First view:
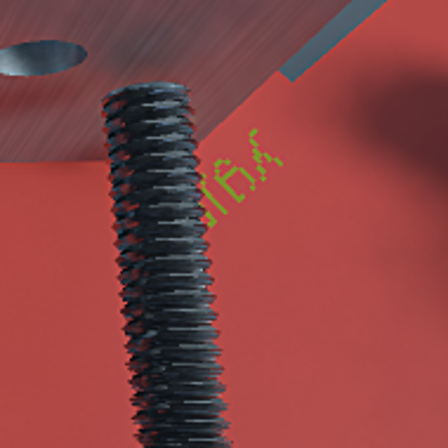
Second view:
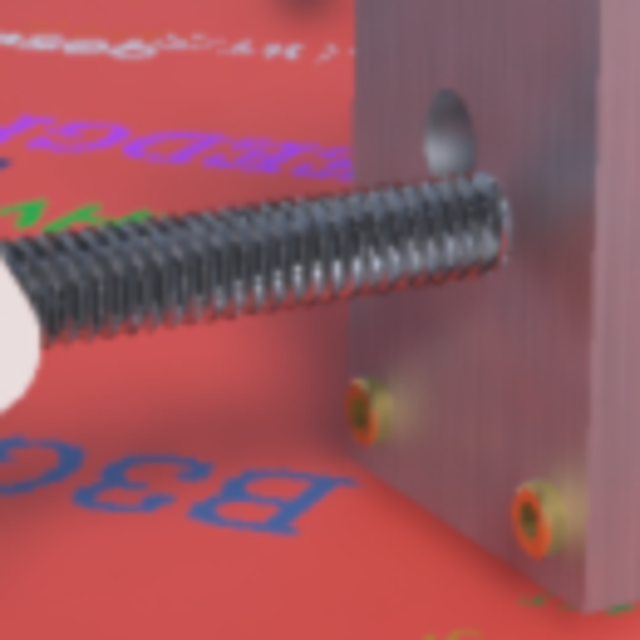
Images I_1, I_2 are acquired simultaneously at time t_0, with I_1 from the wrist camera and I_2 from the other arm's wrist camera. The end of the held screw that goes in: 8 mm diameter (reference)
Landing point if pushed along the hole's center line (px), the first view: (143, 72)
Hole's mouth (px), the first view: (37, 58)
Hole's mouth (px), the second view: (450, 142)
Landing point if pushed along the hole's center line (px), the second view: (513, 218)
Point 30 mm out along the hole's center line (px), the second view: (77, 192)
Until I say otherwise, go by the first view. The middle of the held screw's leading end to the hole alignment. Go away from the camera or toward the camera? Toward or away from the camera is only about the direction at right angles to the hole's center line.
Toward
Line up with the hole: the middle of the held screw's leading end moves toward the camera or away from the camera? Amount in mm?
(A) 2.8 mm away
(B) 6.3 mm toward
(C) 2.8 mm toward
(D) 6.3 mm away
B
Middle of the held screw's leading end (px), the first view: (145, 96)
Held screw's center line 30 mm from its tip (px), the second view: (102, 281)
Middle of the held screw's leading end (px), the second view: (487, 222)
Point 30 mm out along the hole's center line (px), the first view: (66, 408)
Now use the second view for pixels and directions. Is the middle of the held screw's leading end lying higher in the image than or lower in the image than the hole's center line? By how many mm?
Lower, 6.4 mm
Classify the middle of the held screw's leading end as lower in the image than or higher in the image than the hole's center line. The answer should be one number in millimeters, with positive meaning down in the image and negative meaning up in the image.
6.4
